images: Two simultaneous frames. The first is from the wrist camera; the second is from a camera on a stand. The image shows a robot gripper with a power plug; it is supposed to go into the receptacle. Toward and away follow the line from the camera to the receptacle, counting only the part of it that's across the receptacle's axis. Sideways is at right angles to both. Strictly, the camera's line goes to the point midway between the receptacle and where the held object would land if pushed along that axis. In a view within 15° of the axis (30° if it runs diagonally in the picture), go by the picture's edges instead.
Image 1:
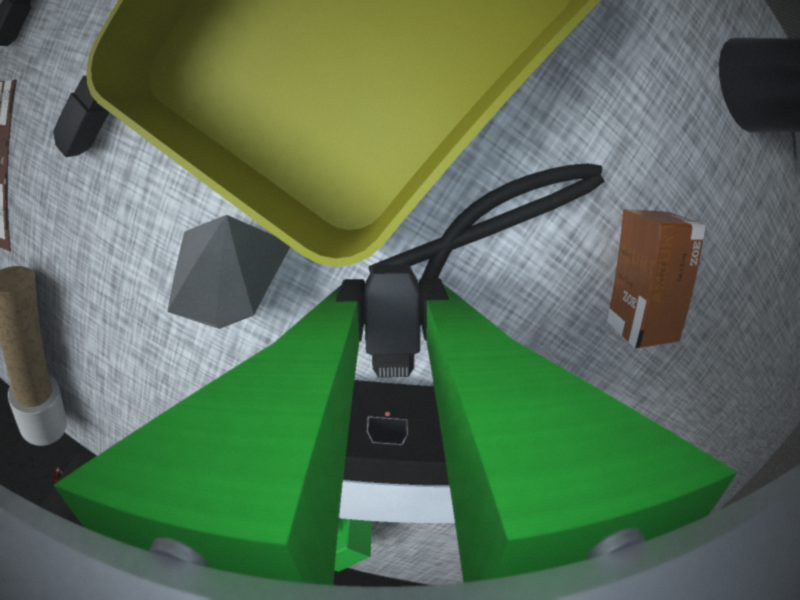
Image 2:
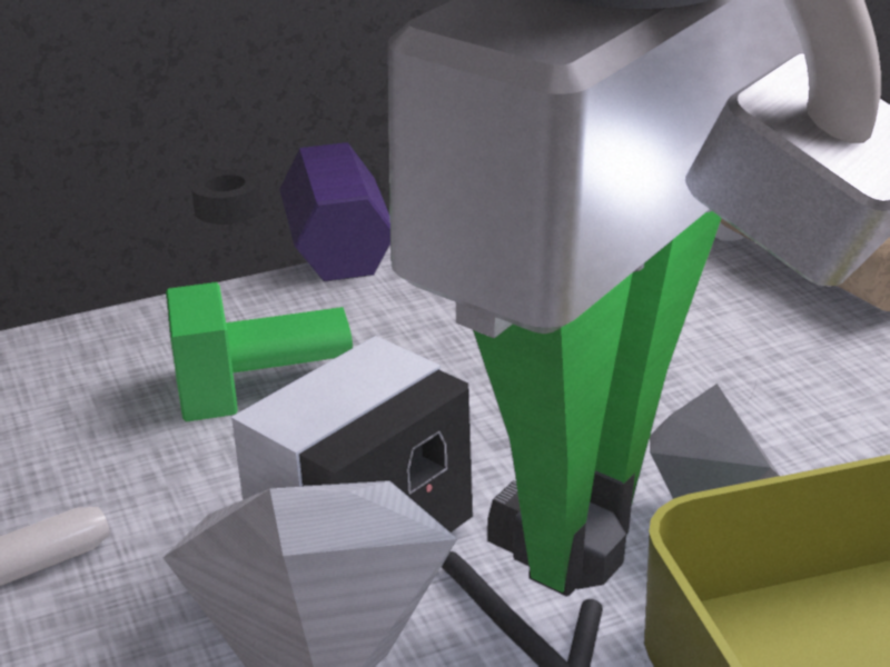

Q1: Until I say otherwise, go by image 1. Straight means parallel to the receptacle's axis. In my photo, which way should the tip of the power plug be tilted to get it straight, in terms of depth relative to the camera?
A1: Away from the camera

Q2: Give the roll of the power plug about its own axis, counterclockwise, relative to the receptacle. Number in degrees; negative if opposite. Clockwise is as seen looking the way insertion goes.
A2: 0

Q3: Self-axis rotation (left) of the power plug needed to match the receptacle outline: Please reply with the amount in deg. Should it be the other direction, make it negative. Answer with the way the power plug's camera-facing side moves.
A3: 0

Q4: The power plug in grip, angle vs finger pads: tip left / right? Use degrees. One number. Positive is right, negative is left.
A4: 0

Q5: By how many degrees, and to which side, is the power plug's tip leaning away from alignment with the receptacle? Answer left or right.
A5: 7 degrees, right

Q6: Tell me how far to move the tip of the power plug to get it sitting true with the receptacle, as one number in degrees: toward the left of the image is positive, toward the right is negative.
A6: 7°

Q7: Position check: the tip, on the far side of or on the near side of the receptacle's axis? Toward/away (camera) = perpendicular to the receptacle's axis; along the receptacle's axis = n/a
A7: Far side

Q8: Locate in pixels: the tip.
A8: [393, 367]

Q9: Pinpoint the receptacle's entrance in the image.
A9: [387, 430]

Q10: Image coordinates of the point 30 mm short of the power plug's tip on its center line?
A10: [392, 287]

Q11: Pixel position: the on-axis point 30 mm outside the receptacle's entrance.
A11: [395, 368]

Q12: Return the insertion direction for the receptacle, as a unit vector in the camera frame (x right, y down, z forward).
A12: [-0.11, 0.91, 0.40]

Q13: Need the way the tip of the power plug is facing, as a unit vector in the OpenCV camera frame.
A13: [0.01, 0.94, 0.35]

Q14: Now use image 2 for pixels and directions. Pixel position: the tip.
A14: [501, 508]

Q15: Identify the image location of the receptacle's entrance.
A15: [427, 460]

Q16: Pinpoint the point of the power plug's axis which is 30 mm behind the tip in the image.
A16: [595, 550]

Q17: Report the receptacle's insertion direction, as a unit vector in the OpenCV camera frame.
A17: [-0.74, -0.32, 0.59]

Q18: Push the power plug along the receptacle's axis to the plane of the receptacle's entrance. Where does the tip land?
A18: [429, 470]

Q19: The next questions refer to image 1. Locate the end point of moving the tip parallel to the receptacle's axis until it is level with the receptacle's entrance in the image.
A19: [386, 423]

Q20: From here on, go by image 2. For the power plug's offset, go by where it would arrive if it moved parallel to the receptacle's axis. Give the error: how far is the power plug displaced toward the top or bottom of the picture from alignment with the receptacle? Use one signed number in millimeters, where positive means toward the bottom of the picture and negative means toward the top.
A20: +2 mm
